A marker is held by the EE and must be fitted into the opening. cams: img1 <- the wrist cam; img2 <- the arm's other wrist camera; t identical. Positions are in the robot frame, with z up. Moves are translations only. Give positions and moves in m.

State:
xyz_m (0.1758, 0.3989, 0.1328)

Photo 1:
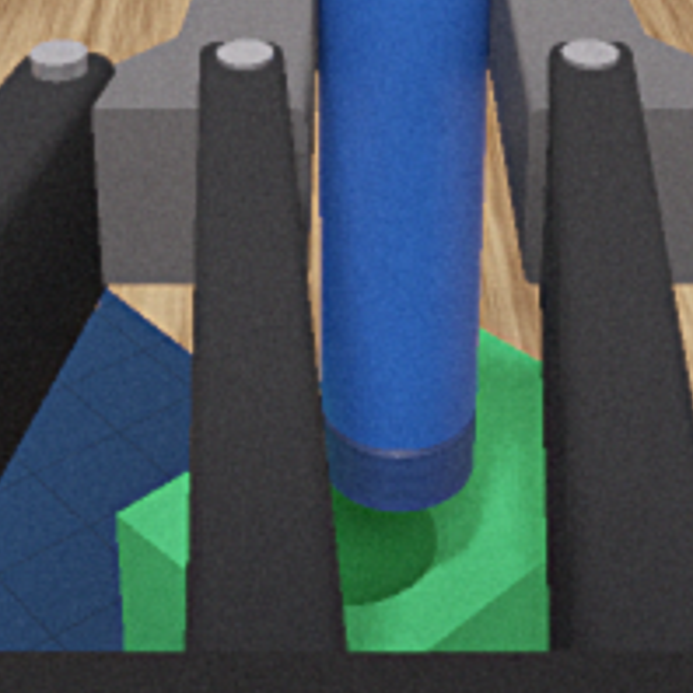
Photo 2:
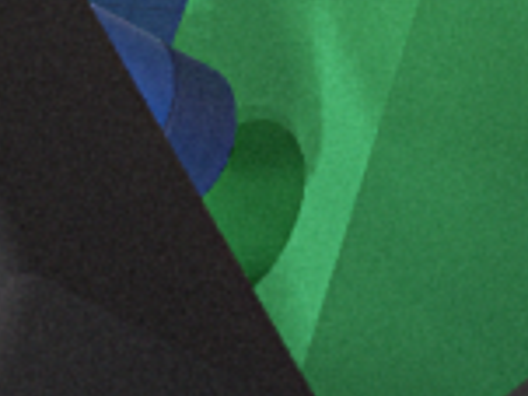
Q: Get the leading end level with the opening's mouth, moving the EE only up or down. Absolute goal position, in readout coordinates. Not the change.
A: (0.1758, 0.3989, 0.1207)

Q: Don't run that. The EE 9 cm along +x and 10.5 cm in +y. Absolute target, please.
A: (0.2658, 0.5039, 0.1328)
